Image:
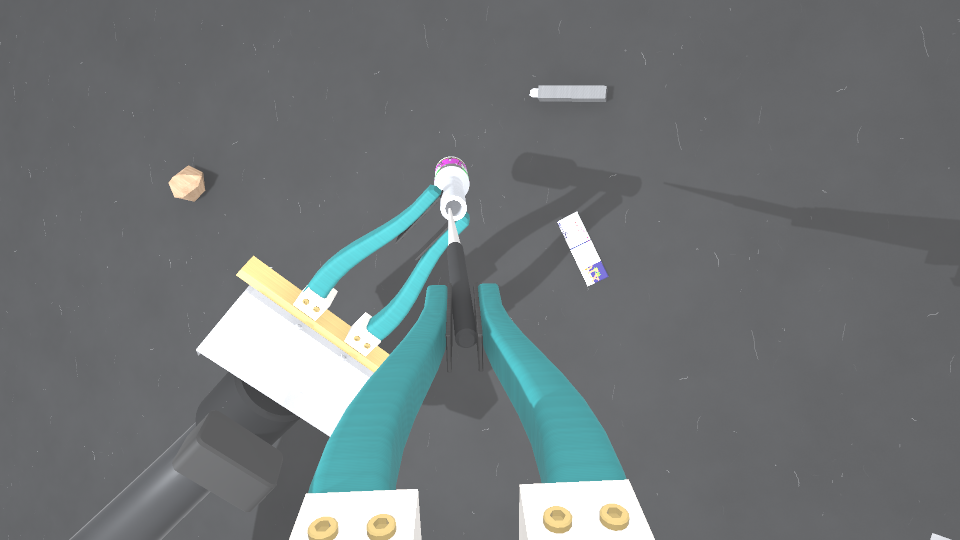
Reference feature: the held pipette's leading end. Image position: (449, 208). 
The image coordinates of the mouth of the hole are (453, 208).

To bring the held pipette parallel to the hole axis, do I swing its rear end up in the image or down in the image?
up
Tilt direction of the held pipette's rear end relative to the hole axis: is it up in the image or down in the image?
down
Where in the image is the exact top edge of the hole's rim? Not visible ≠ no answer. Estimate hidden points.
(453, 200)
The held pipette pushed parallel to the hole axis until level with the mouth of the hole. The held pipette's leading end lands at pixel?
(449, 197)
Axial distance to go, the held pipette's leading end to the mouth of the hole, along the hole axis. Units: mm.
Unclear when looking along the axis: about 7 to 38 mm. A side view would settle it.
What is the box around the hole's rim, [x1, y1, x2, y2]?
[445, 200, 462, 216]
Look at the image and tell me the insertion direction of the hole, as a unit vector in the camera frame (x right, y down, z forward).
[-0.06, -0.36, 0.93]
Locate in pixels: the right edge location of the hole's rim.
(462, 208)
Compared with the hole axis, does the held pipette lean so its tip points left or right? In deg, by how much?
2 degrees left
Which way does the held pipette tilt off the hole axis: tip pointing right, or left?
left
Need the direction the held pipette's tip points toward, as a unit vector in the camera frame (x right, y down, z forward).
[-0.09, -0.42, 0.90]
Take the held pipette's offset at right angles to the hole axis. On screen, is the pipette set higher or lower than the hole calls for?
higher
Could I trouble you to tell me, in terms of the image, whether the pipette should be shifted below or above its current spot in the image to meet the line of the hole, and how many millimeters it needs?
Below, 6.0 mm
